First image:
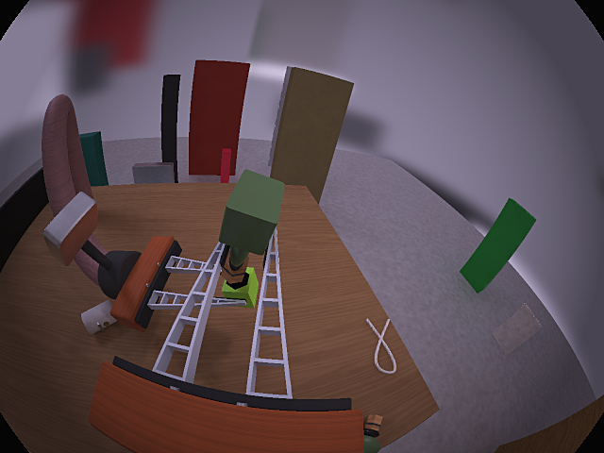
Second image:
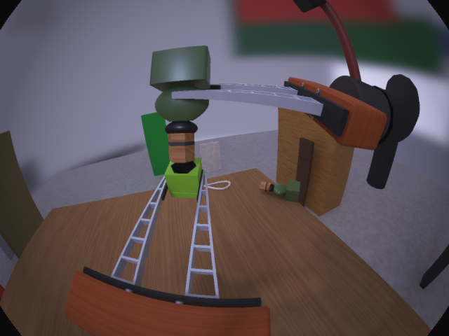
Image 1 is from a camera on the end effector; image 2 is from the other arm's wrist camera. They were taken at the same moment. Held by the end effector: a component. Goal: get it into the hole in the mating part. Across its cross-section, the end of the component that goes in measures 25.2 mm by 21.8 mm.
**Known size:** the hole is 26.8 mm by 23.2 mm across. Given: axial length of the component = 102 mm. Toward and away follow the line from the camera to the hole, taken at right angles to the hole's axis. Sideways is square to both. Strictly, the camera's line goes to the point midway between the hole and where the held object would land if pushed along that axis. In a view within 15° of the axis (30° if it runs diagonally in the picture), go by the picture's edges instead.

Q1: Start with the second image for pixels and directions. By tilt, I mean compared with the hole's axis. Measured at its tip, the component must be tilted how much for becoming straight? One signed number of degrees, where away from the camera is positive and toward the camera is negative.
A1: +24°
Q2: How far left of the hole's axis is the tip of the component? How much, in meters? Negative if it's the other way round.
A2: 0.001
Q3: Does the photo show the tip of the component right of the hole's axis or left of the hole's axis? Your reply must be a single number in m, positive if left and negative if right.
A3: 0.001
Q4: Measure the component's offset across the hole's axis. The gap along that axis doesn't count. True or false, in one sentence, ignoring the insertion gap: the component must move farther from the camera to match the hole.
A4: True, it must move farther from the camera.
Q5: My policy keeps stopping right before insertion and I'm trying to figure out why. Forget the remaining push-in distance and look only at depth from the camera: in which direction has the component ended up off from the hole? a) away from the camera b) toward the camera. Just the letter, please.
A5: b
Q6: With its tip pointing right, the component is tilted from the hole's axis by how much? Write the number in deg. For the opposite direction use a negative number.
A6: -8
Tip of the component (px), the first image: (232, 274)
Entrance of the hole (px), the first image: (237, 279)
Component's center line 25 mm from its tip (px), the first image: (236, 259)
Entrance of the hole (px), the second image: (183, 165)
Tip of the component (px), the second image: (181, 160)
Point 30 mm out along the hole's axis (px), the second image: (178, 139)
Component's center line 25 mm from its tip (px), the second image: (180, 133)
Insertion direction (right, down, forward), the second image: [0.00, 0.78, 0.62]
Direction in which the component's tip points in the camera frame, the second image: [-0.01, 0.97, 0.23]
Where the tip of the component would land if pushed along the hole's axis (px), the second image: (183, 167)
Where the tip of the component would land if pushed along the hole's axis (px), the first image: (234, 279)
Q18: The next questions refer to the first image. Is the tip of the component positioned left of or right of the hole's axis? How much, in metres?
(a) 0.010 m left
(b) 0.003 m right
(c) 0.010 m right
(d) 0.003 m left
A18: d
